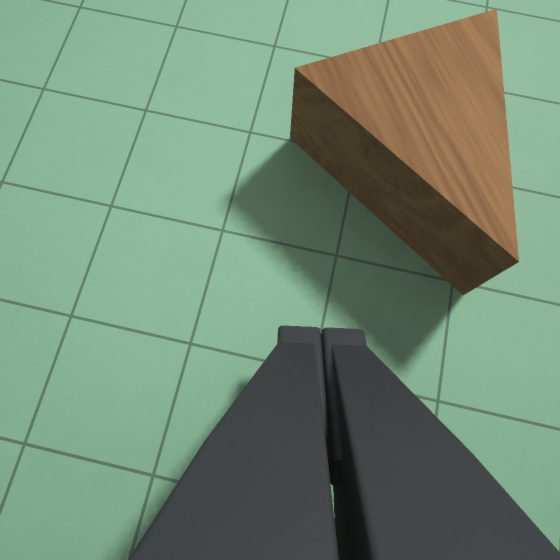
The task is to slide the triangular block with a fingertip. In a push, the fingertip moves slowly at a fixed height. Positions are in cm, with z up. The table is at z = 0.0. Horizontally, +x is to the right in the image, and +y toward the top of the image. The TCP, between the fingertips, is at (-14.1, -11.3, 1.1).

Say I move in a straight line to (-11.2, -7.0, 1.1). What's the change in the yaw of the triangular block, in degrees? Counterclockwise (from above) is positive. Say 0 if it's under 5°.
35

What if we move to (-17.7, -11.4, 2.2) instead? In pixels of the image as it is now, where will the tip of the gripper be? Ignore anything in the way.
(142, 332)

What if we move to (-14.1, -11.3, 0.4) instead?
(316, 343)

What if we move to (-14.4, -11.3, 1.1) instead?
(309, 338)
